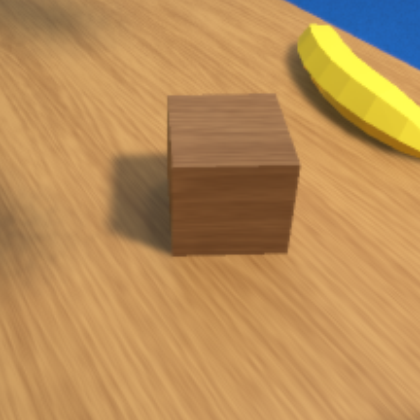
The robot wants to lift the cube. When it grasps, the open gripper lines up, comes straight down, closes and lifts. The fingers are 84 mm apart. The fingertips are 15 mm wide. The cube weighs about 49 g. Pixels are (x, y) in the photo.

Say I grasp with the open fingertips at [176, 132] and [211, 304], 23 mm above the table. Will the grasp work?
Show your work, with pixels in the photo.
Way in: clear.
The fingers overlap it by 21 mm from their tips.
Width at the pads: 43 mm
Once gripped, the pads press on it head-on.
Weight: about 49 g
Center of mass: [225, 172], 18 mm horizontally from the middle of where it's gripped
The pads can hold that.
Answer: Yes.
